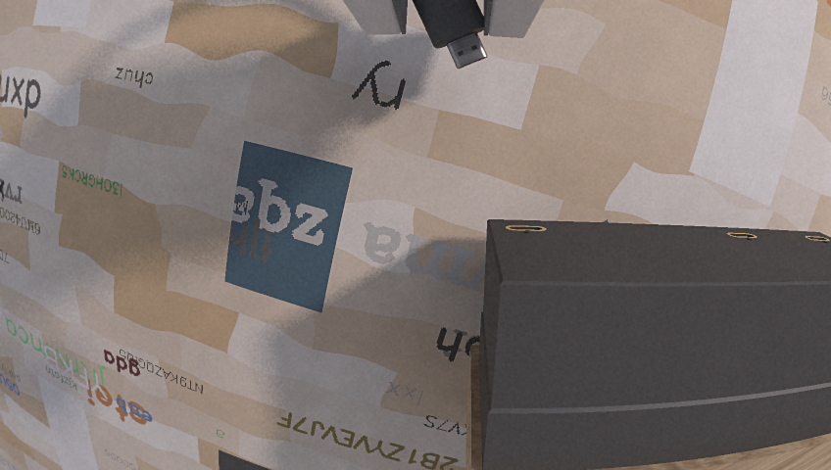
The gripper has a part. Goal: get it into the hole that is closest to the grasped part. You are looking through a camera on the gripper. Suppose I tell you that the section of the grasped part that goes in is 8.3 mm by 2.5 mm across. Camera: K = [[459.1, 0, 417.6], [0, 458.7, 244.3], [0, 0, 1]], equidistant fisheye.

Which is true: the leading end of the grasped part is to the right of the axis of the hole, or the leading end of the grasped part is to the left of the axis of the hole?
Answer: left

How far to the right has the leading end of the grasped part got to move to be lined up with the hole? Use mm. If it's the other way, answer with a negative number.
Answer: 14.4

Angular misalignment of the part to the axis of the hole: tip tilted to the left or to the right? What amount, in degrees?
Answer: right, 23°

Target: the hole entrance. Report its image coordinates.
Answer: (525, 228)

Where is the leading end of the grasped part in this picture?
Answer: (472, 63)

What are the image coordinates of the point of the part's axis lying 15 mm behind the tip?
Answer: (448, 9)

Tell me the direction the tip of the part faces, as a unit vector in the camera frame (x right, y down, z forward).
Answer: [0.40, 0.88, 0.24]

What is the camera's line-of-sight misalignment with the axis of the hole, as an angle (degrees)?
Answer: 76°

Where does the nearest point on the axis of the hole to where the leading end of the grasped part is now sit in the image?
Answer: (530, 65)

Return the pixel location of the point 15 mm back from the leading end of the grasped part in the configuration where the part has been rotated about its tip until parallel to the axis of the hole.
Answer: (472, 4)

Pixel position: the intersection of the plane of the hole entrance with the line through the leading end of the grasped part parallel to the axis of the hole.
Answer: (470, 227)
